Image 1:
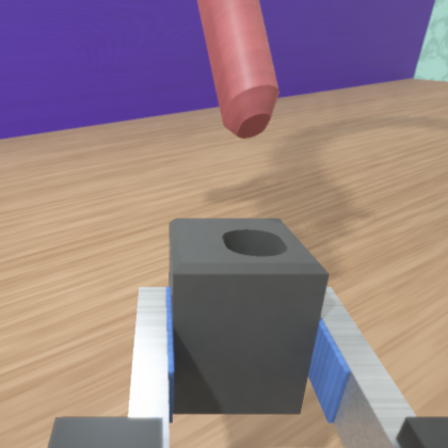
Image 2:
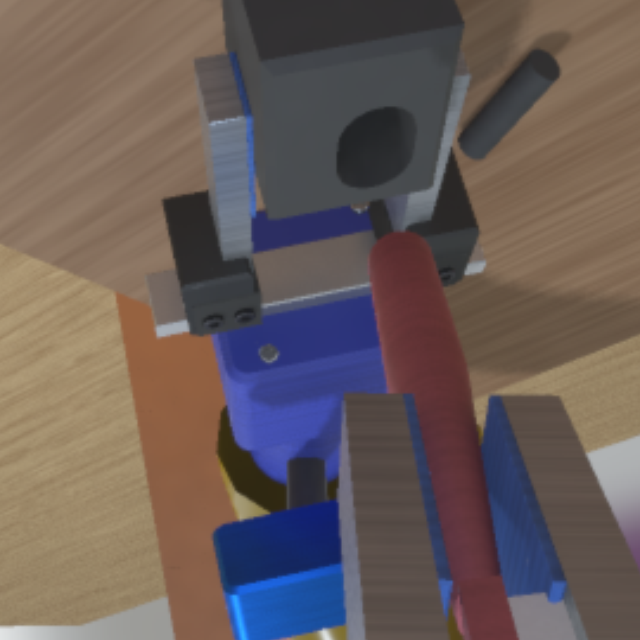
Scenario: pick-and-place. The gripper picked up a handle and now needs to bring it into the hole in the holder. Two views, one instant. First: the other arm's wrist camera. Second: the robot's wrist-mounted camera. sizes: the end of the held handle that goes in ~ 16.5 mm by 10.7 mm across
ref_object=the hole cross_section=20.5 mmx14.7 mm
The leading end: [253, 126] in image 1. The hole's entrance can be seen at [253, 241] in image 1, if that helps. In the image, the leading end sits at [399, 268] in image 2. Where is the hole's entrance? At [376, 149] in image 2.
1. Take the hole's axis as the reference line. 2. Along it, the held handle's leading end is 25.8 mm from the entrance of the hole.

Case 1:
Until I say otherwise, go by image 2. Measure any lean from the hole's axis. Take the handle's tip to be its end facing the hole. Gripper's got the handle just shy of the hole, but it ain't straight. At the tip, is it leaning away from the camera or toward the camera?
Away
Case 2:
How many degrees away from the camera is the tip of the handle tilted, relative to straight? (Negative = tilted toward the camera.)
34°
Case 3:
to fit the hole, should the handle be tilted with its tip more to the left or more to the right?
left
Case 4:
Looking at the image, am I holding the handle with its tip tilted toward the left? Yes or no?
No
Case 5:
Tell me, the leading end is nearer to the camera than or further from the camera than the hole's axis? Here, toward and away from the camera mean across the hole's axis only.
Nearer
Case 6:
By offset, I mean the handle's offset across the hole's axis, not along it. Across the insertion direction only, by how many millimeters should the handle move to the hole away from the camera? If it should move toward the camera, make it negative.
+0.8 mm
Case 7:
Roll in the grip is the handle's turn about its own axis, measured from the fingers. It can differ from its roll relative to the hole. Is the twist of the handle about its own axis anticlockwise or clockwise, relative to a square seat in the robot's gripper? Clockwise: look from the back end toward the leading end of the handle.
Anticlockwise
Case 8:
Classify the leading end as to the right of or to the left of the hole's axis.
Left
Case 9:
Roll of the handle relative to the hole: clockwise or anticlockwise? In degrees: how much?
Anticlockwise, 6°
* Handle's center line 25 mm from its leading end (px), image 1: [230, 19]
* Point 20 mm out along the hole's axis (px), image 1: [263, 155]
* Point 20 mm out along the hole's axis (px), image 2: [406, 238]
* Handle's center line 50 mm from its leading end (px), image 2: [436, 423]
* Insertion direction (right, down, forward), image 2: [-0.22, -0.90, 0.38]
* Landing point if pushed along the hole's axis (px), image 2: [361, 152]
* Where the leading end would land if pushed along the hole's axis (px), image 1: [242, 241]
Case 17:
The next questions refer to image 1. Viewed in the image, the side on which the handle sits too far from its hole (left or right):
Left
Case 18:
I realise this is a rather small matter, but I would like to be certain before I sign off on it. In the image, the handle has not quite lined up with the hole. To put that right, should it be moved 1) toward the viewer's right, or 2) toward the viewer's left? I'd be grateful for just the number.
1
